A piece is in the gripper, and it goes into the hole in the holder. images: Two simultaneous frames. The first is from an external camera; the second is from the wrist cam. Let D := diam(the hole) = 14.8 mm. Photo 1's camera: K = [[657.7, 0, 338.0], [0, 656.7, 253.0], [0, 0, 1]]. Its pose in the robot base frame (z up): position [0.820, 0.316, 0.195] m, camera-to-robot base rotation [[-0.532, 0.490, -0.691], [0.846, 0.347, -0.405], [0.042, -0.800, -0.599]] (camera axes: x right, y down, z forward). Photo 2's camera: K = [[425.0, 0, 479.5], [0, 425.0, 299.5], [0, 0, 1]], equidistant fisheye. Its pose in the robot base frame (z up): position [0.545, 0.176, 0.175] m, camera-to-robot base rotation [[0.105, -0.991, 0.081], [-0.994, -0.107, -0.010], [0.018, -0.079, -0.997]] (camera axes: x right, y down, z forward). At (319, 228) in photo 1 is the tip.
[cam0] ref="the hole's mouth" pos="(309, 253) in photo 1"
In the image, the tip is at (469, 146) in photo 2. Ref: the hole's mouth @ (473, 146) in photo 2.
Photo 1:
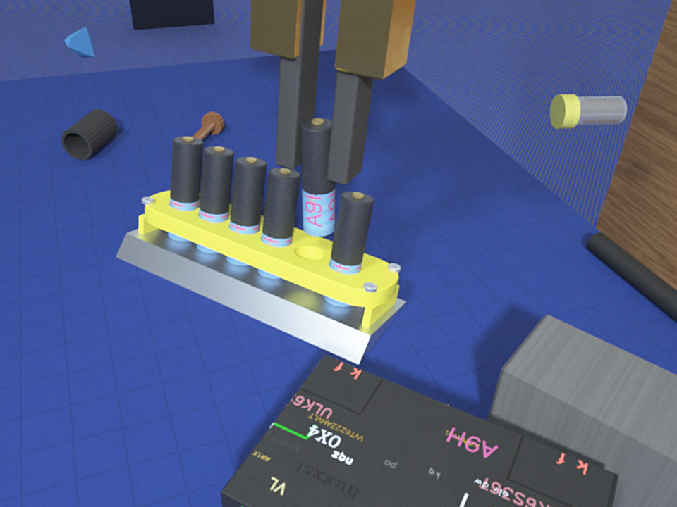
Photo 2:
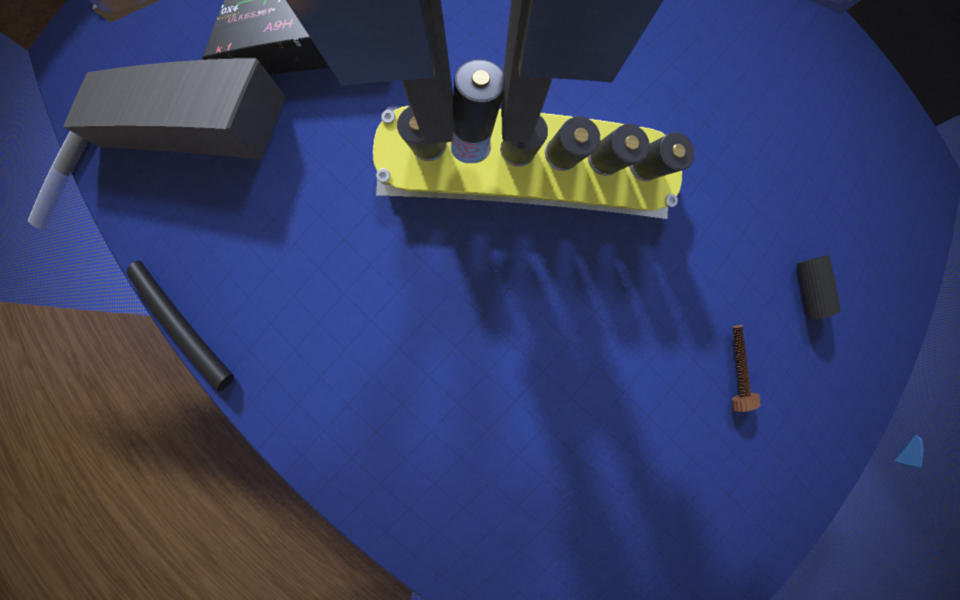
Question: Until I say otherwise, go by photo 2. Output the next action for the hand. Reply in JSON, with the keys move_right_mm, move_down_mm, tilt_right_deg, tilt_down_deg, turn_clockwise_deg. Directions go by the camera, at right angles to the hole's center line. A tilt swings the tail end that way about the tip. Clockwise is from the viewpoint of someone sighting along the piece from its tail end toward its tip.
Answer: {"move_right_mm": 1.5, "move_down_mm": -2.8, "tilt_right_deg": -5, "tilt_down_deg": 10, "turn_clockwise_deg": 0}
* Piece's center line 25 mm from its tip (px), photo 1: (318, 178)
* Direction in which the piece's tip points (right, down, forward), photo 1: [0.00, 0.84, 0.54]
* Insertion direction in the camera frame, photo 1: [-0.16, 0.89, 0.42]
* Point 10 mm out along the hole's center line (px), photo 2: (473, 140)
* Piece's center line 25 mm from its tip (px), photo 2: (473, 118)
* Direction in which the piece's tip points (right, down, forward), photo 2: [-0.09, 0.03, 1.00]
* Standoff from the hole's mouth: 11.7 mm
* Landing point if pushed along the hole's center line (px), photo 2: (469, 152)
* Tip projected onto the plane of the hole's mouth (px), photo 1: (315, 252)
